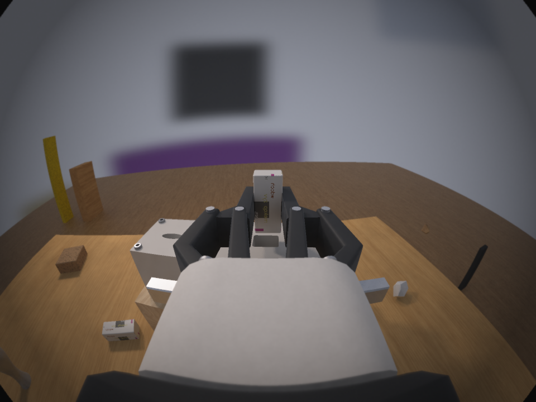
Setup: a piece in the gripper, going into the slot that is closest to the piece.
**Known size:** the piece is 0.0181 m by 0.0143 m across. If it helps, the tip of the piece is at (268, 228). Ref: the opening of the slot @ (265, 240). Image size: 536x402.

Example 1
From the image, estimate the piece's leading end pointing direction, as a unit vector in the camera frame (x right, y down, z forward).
[0.00, 0.92, 0.39]

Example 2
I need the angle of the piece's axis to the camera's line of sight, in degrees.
59

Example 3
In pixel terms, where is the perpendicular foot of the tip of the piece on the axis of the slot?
(265, 228)

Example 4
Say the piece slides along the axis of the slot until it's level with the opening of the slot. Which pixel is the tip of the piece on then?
(268, 240)

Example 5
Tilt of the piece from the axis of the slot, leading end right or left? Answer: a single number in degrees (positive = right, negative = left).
0

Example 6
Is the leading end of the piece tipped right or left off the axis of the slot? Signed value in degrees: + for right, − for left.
0

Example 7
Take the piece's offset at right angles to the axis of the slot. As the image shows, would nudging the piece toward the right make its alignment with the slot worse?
Yes

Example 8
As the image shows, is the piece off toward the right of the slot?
Yes

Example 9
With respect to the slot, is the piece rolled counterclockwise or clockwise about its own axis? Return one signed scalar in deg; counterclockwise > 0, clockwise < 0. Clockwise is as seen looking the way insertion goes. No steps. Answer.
2

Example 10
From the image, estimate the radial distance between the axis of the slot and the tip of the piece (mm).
2
